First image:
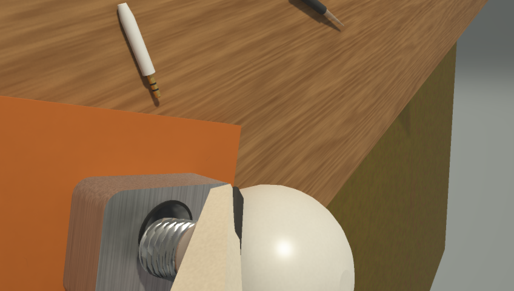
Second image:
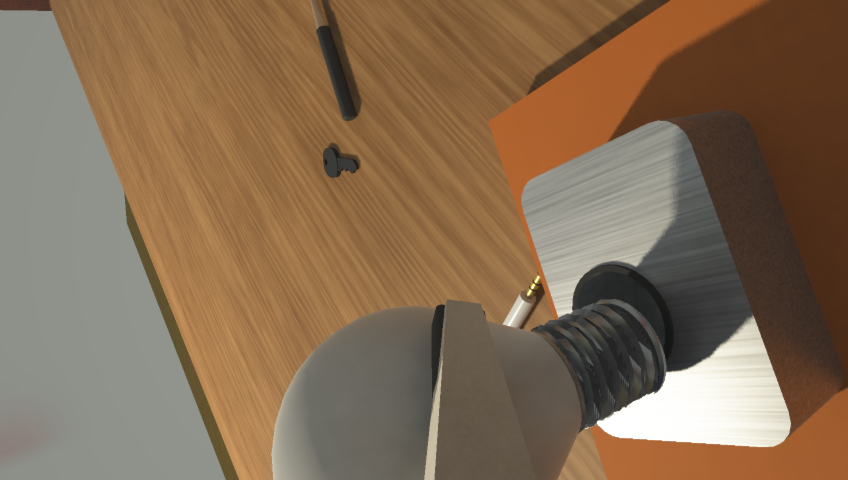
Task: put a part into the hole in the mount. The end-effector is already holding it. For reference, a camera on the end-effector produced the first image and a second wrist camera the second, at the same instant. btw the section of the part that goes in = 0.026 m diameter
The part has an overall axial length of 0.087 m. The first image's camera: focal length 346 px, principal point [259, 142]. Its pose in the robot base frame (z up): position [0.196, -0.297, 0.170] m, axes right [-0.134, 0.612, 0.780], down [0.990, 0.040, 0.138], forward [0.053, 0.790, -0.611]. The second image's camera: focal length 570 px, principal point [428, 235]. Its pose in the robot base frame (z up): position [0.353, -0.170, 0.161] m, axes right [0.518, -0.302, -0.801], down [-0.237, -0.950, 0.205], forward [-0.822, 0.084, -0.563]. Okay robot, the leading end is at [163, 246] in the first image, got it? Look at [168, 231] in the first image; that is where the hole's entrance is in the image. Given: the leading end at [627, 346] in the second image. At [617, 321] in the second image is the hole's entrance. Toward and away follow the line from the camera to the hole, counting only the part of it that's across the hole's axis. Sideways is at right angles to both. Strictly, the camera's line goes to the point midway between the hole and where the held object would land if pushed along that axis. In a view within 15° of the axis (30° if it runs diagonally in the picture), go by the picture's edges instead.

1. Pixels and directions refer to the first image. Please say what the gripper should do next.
Swing the part's back end 9° toward the bottom of the picture and 7° further from the camera, pivoting on its leading end. Shift the part 6 mm toward the top of the picture and 3 mm further from the camera. Then push it straight in.
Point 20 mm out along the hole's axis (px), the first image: [196, 245]
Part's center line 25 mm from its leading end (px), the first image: [200, 254]
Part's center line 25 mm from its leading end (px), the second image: [546, 383]
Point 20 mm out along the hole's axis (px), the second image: [566, 345]
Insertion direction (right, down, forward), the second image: [0.80, -0.20, 0.56]
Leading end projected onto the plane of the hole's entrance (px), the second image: [638, 340]
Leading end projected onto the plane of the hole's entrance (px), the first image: [156, 243]
